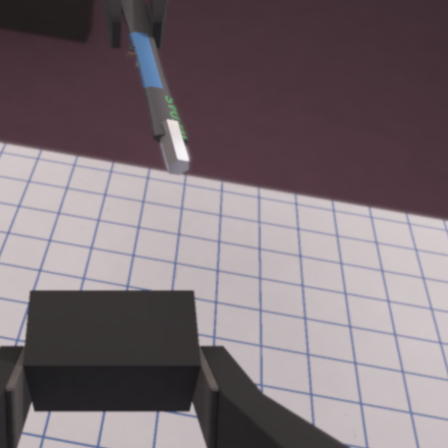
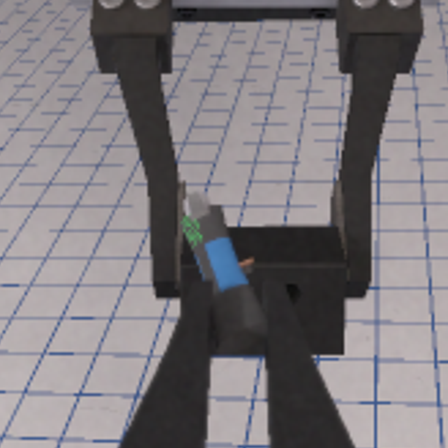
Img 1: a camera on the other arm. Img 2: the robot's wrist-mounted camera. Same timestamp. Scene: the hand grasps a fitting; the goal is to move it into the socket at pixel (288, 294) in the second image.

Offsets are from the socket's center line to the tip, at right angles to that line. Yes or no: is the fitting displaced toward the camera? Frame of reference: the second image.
Yes
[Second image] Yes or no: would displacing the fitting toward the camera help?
No
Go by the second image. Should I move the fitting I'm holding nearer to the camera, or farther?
I should move it farther.
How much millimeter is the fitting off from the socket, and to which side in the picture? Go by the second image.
15 mm to the left
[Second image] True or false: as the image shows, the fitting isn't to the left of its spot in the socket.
False
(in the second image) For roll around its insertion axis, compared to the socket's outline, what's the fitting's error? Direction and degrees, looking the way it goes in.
Counterclockwise 21.7°
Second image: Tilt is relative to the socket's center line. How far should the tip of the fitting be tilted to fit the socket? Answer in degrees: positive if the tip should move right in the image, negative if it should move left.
+9.3°
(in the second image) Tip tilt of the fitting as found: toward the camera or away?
As found, the tip is tilted 4.7° away from the camera.
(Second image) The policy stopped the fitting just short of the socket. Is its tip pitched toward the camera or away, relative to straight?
Its tip is pitched away from the camera.
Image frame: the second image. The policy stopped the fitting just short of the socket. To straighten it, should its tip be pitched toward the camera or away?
Its tip should be pitched toward the camera.
